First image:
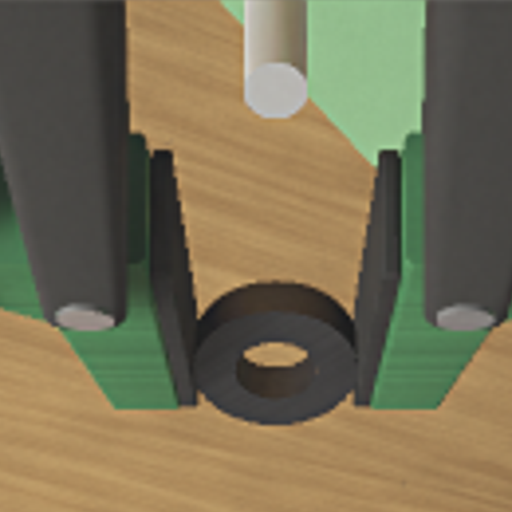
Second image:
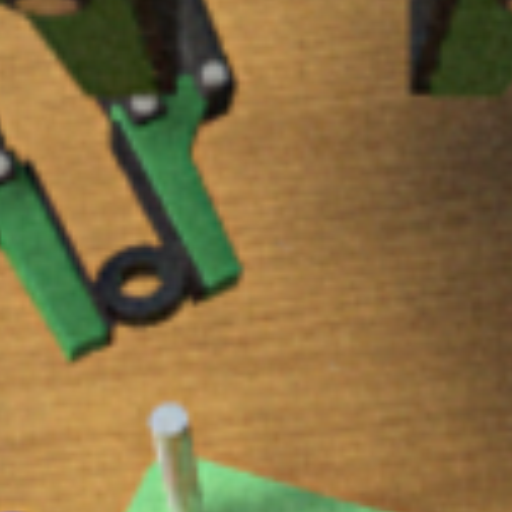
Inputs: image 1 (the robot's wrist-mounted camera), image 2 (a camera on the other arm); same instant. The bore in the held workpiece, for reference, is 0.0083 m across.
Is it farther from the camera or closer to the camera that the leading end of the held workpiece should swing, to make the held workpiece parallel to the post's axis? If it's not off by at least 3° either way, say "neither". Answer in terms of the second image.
neither

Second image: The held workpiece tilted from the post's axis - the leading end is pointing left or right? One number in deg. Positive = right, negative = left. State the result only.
0.0

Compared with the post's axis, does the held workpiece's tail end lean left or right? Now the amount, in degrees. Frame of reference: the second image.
0.0°
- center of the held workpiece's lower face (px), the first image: [275, 339]
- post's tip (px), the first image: [275, 91]
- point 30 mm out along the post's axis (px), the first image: [275, 265]
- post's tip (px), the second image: [168, 419]
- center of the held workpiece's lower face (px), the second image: [143, 294]
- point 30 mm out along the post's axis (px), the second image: [150, 329]
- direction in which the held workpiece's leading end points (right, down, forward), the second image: [0.05, 0.63, 0.78]
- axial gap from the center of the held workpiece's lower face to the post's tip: 40.7 mm
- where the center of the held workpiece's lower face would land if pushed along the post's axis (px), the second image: [169, 419]
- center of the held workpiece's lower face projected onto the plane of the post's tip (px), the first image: [275, 92]
